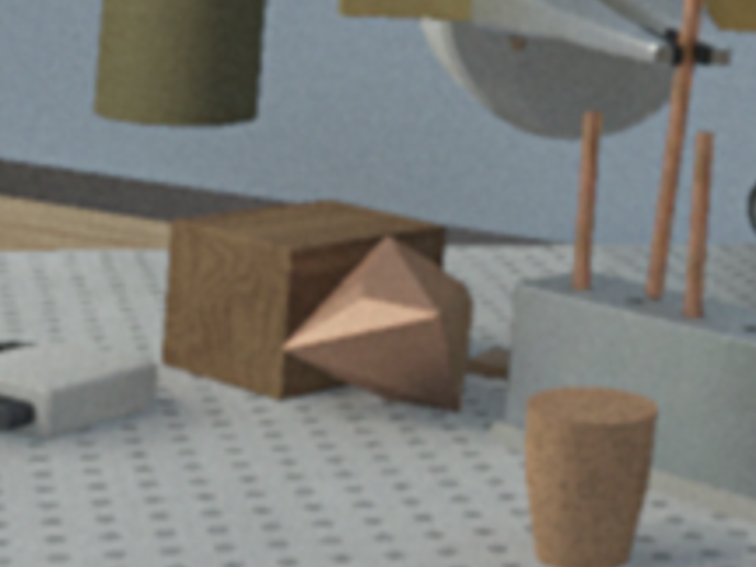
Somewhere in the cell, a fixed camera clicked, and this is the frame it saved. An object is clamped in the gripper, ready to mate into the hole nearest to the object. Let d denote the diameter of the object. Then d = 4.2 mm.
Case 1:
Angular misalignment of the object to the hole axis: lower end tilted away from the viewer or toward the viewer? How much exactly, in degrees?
Away, 3°

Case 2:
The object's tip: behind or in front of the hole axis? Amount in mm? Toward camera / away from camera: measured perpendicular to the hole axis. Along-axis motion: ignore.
Hard to tell from this view: probably between 5 mm in front and 10 mm behind. A closer look or another angle would help.

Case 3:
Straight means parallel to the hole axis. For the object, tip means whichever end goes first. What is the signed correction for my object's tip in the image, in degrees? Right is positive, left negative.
4°

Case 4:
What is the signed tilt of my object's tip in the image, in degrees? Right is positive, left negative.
-4°

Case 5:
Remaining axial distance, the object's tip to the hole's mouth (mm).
0 mm

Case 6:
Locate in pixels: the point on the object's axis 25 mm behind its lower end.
(668, 190)

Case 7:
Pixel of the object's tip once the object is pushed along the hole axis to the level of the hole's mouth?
(653, 301)
